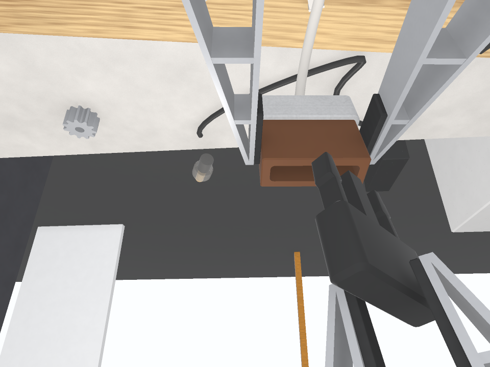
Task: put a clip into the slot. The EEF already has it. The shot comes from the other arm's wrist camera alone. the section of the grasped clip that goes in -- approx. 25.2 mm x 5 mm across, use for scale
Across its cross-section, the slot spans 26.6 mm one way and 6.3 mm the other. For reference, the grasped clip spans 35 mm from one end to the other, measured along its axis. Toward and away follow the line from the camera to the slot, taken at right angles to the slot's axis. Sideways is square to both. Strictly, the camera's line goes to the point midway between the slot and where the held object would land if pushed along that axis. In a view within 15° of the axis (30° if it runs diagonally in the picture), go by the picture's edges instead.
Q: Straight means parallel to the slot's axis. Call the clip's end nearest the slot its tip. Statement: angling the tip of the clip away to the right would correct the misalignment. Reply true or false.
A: true
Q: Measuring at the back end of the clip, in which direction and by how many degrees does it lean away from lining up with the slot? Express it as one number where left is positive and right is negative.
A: -2°
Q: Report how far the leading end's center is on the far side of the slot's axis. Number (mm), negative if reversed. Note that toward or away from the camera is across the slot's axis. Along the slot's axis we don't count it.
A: -5.2
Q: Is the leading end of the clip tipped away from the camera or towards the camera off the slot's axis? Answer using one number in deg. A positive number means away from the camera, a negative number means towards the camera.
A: 2
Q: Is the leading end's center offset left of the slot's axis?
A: no
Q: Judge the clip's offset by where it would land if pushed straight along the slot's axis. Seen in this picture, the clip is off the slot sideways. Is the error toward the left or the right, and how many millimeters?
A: Toward the right, 8.0 mm
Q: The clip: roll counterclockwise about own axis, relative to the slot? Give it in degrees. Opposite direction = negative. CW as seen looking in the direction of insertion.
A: -41
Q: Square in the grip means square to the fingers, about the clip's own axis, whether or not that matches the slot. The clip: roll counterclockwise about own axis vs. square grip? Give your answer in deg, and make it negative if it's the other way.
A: 19
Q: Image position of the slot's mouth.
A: (314, 173)
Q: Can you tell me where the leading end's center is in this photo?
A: (346, 179)
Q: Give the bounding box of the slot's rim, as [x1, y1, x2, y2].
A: [269, 165, 360, 181]
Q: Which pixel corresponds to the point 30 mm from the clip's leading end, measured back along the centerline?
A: (383, 278)
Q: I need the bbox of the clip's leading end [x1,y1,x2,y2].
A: [310, 151, 379, 203]
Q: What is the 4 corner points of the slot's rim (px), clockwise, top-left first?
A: (270, 165), (360, 165), (355, 181), (269, 181)
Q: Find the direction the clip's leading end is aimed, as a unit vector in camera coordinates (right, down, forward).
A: [-0.03, -0.67, 0.74]
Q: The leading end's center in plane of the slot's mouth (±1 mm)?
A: no
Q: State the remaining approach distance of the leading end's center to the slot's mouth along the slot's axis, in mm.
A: 10.4 mm
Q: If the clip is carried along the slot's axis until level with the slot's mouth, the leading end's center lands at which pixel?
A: (338, 153)
